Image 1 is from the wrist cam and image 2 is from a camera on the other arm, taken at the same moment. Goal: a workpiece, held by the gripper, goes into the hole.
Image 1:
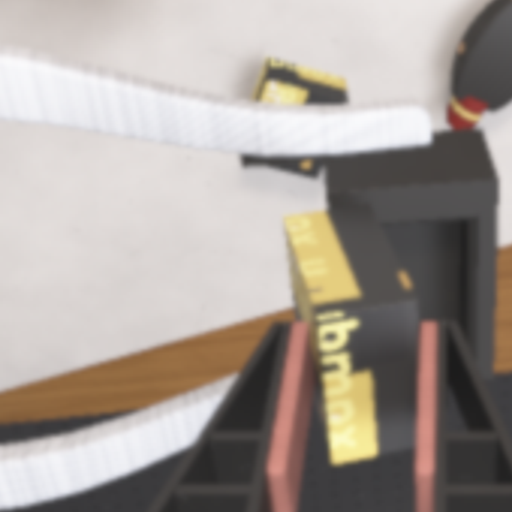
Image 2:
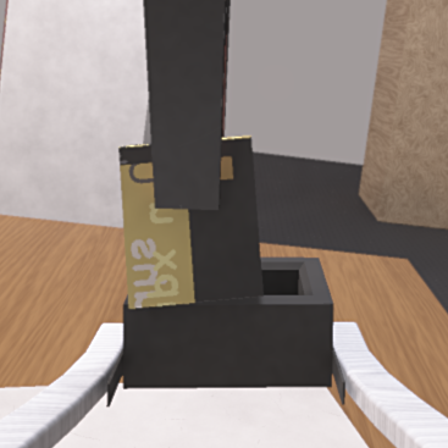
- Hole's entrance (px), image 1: (419, 299)
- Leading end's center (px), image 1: (332, 278)
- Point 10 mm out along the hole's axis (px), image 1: (425, 332)
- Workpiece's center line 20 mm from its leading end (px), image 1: (355, 338)
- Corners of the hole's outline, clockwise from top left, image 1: (364, 232), (470, 223), (468, 359), (372, 368)
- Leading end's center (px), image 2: (199, 293)
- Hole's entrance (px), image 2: (236, 277)
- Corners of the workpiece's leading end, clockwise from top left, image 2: (140, 290), (262, 279), (263, 296), (128, 308)
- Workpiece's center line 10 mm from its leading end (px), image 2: (195, 247)
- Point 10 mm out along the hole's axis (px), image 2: (237, 237)
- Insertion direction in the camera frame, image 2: [-0.02, 1.00, 0.08]
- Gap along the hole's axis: 0.0024 m
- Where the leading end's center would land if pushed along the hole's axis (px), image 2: (199, 304)
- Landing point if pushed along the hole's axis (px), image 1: (332, 270)
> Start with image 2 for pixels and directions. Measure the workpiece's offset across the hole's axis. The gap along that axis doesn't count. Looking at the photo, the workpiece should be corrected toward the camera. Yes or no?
No
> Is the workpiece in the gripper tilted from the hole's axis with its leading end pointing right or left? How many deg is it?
5° right
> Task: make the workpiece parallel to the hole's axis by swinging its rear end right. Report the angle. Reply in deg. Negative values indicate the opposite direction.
5
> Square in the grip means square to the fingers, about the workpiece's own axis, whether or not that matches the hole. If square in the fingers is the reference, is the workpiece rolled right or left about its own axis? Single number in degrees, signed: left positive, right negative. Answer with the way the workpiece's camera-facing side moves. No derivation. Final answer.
-1
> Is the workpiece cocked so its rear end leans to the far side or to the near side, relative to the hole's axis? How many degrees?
8° to the far side
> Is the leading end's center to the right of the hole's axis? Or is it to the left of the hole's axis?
Left
